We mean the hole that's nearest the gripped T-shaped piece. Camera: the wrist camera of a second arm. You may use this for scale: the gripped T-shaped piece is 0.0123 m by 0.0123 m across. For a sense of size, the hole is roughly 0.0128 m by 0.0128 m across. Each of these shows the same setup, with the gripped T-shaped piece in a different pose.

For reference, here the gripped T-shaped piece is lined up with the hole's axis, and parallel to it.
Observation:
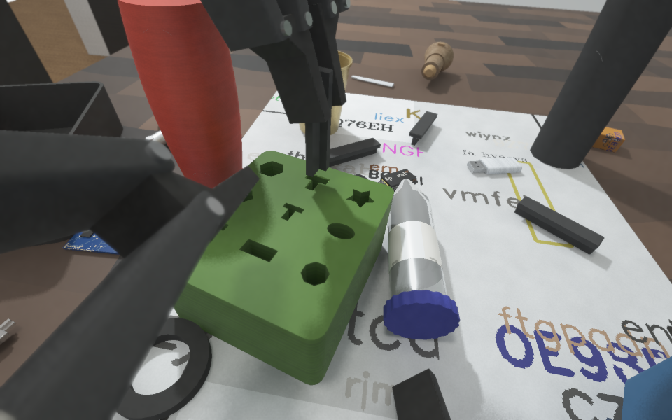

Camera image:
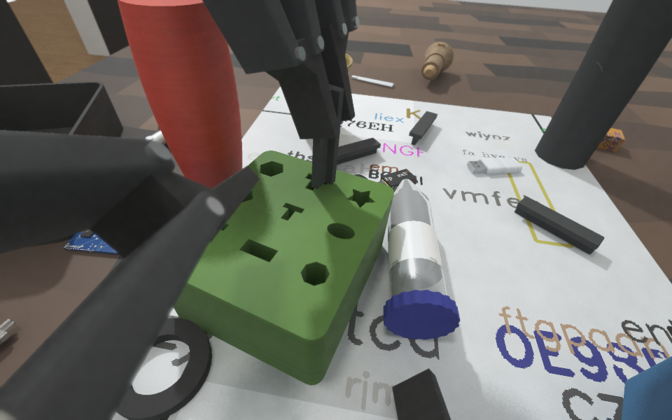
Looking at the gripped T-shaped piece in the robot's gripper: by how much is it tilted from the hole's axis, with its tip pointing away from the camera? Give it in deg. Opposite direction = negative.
-1
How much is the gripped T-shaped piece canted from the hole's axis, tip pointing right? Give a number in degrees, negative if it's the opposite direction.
-2
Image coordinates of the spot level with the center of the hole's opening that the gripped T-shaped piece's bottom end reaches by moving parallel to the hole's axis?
[320, 184]

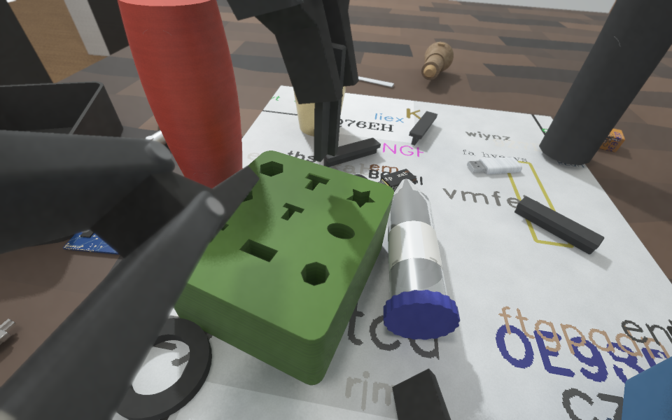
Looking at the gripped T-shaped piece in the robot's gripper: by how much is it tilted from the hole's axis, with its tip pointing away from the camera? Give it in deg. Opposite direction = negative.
1
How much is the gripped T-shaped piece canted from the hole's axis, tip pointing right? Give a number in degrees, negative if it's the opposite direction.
-1
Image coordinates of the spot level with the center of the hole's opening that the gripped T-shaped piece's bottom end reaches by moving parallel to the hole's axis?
[321, 183]

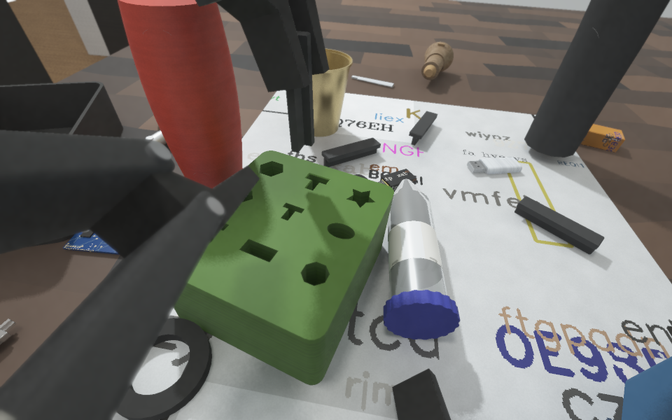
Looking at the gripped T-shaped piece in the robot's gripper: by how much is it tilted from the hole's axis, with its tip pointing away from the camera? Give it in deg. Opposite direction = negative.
-1
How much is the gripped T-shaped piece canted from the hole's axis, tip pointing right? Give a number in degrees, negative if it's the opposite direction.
2
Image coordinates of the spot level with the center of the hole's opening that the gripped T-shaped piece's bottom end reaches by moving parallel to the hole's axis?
[300, 178]

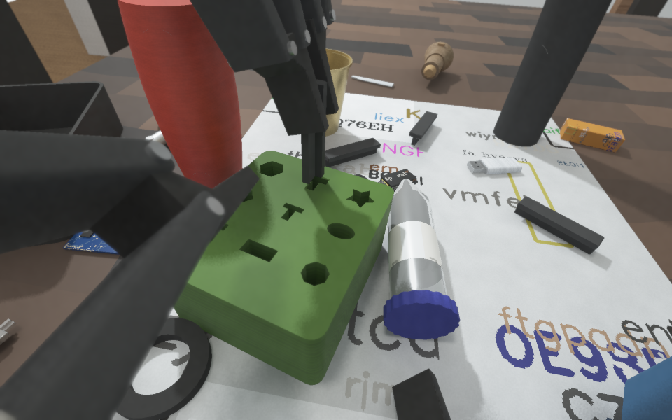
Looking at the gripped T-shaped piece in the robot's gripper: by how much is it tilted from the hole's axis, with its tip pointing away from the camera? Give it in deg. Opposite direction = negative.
0
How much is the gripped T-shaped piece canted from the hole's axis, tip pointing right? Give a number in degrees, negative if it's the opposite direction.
0
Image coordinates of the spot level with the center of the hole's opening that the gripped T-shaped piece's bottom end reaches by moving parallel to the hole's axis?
[310, 180]
